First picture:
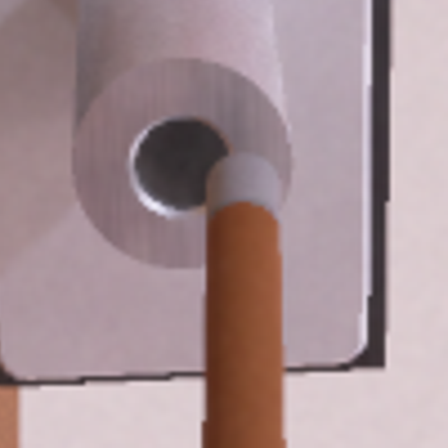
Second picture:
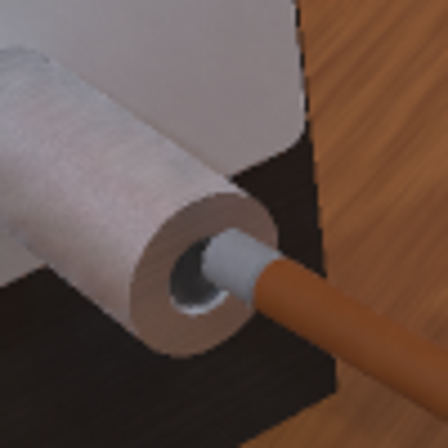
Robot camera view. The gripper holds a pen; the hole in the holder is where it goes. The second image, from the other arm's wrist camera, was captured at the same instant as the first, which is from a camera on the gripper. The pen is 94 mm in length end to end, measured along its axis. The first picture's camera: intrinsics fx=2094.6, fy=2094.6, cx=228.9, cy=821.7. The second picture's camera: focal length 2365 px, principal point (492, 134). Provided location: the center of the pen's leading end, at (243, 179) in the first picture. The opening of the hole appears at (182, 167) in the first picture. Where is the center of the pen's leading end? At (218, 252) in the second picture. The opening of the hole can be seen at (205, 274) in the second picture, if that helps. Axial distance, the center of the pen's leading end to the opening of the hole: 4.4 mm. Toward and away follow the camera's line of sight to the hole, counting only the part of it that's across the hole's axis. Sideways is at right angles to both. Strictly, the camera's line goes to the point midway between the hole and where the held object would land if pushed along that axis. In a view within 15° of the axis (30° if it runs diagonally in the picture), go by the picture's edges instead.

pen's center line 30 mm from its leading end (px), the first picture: (243, 368)
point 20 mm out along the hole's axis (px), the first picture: (187, 259)
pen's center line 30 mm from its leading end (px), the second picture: (403, 360)
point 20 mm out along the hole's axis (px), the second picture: (304, 348)
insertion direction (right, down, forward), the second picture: [-0.65, -0.39, 0.65]
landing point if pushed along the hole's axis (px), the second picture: (197, 236)
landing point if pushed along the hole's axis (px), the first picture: (241, 160)

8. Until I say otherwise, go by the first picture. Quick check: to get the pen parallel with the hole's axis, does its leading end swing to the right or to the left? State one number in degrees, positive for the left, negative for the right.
3

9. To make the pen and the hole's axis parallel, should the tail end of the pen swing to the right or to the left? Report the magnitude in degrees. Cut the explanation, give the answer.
right, 3°

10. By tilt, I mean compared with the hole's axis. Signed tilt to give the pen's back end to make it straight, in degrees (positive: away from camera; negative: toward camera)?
-8°

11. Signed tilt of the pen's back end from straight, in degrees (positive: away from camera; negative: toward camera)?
+8°

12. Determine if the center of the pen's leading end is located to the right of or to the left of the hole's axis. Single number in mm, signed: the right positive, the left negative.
5.8
